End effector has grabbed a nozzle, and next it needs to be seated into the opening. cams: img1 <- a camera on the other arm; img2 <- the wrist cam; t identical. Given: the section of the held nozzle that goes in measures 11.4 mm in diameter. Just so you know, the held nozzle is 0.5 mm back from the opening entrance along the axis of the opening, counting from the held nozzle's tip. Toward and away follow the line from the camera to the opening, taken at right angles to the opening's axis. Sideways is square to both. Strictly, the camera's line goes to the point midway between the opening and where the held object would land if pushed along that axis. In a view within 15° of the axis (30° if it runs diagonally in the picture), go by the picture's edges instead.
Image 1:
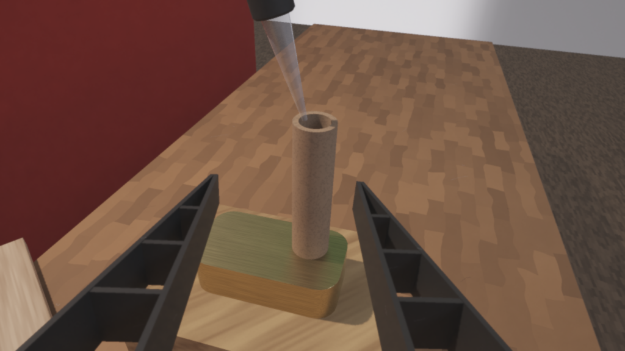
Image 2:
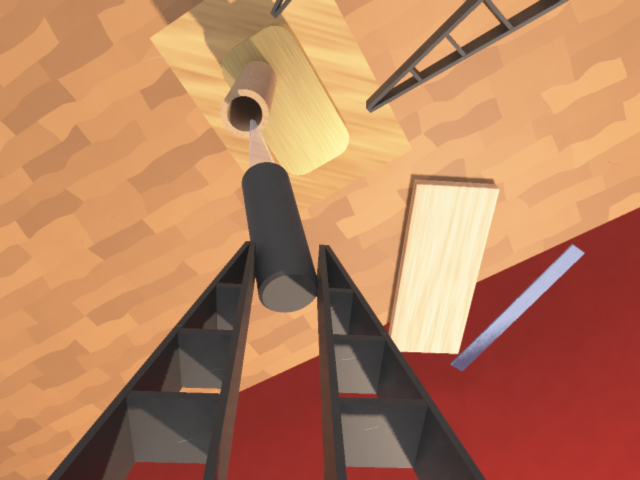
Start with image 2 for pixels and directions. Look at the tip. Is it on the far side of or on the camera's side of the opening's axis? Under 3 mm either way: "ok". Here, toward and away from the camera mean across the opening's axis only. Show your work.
Image 2: tip at (252, 122), opening at (244, 114)
Image 1: tip at (304, 119), opening at (315, 121)
Let g be the gap along the axis, d the offset away from image 2's camera, and s the offset to the right in image 2
s ≈ 4.2 mm
In image 2 it looks 1.7 mm out along the axis: 0.26 g + 0.97 d - 0.04 s = 1.7
In image 1 it looks 0.4 mm out along the axis: 0.89 g + 0.42 d - 0.18 s = 0.4
Solving: g = 0.4 mm, d = 1.8 mm
Answer: ok
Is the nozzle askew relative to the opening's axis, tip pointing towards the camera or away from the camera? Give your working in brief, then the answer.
Tip at (252, 122)
50 mm back along its center line: (267, 189)
If it were straight, that would be at (239, 160)
The difference has a component of 19.3 px away from the camera
At about 2.76 px/mm, that's 19.3 / 2.76 = 7.0 mm
Its back end leans asin(7.0 / 50) = 8° that way, so its tip points towards the camera
Answer: towards
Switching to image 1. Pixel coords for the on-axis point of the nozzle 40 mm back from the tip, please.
(278, 27)
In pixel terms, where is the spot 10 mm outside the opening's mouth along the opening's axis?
(315, 100)
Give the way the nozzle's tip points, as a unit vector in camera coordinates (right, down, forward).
[0.25, 0.82, 0.52]
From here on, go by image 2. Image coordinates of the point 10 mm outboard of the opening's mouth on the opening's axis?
(242, 120)
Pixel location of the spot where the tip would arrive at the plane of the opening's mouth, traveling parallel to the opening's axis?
(252, 121)
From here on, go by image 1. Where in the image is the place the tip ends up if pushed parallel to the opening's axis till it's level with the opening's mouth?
(304, 120)
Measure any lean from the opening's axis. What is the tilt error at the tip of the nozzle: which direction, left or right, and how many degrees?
Right, 16°
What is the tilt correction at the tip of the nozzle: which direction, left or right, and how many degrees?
Left, 16°
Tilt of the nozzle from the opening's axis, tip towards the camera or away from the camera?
towards
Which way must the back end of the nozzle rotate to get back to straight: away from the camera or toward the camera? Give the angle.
Toward the camera, 2°
